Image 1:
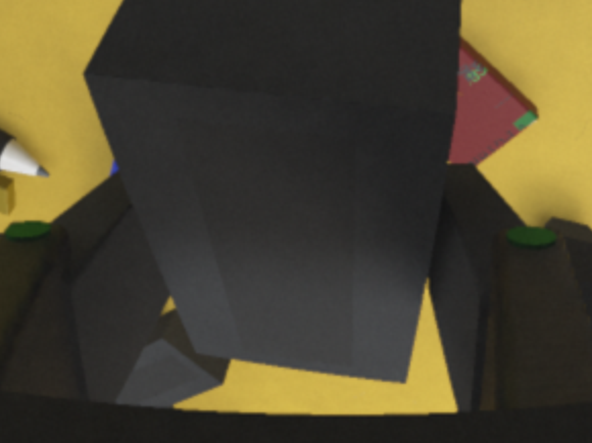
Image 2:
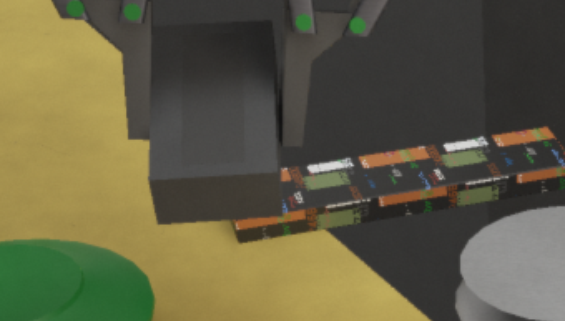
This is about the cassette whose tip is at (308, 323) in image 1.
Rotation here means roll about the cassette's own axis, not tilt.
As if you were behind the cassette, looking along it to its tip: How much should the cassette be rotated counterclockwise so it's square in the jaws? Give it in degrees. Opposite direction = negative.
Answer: 8

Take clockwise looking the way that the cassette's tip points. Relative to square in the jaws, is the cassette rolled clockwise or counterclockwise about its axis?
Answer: Clockwise

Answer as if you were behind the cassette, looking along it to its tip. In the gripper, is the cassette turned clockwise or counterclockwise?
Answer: Clockwise

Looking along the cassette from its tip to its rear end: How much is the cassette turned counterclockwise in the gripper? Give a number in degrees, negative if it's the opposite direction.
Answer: 8
